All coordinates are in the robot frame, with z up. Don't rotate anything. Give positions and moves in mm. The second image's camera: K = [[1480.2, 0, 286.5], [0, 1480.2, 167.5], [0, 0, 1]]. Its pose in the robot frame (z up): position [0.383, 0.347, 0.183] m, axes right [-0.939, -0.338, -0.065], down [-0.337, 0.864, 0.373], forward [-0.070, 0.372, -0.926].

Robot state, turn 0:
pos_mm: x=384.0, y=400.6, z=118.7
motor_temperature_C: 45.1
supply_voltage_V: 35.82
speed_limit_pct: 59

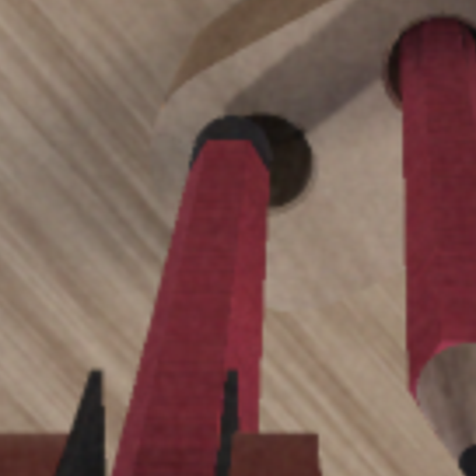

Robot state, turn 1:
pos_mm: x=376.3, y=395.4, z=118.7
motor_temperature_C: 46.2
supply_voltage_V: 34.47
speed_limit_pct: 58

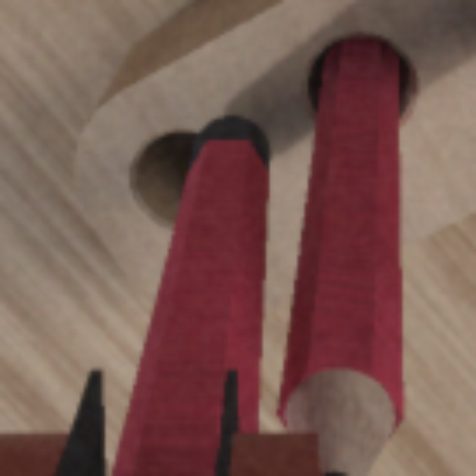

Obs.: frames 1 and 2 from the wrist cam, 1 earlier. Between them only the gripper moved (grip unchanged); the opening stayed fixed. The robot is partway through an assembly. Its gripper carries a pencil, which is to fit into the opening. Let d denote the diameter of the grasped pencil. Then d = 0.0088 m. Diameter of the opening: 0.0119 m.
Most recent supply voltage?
34.47 V

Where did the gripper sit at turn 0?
x=384.0, y=400.6, z=118.7

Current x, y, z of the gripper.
x=376.3, y=395.4, z=118.7
